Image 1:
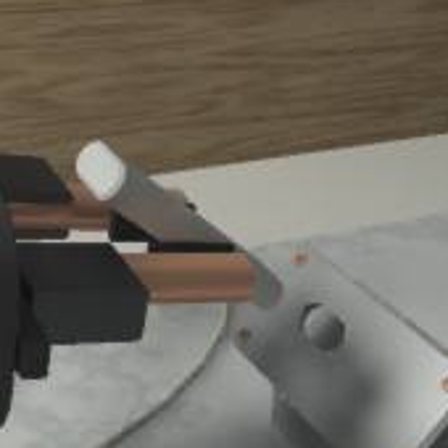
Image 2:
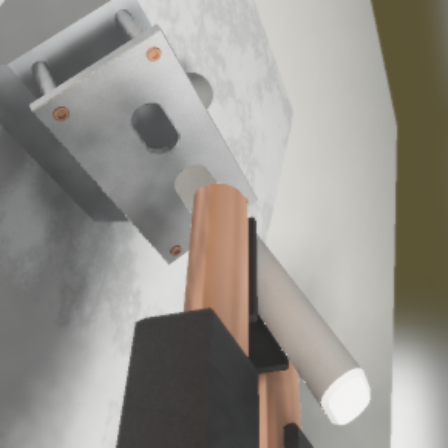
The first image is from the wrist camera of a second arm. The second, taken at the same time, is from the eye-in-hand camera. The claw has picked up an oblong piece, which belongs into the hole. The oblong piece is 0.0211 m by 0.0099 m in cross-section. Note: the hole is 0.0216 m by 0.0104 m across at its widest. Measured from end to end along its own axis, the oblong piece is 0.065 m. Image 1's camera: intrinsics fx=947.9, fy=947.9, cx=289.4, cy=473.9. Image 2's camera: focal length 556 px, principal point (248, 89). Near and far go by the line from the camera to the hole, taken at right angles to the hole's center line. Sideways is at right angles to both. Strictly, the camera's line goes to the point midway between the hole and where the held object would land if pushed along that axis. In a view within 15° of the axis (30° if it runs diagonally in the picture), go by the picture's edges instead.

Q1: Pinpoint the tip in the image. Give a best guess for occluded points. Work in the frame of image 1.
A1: (261, 285)

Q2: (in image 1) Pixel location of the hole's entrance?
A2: (320, 325)

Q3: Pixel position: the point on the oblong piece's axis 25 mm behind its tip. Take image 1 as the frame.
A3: (206, 246)

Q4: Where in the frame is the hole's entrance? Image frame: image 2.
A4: (156, 130)

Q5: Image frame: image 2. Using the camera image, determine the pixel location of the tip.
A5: (196, 189)

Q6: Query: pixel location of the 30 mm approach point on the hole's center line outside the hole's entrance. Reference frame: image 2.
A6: (196, 189)

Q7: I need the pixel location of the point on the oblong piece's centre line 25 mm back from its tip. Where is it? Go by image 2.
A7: (243, 253)

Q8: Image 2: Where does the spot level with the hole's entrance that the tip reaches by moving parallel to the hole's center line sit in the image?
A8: (156, 130)

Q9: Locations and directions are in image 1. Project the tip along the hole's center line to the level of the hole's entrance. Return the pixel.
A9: (320, 326)

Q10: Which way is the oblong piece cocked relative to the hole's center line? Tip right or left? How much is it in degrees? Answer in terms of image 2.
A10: 1° left

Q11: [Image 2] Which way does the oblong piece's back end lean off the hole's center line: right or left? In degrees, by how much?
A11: 1° right

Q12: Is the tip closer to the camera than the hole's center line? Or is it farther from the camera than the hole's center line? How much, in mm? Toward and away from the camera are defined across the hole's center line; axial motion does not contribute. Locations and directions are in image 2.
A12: 0.1 mm farther

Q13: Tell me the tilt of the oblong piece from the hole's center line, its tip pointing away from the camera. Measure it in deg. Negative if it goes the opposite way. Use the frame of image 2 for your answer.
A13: -2

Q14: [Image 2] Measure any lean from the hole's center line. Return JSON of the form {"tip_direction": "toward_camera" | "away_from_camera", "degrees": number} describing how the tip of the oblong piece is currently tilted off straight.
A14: {"tip_direction": "toward_camera", "degrees": 2}
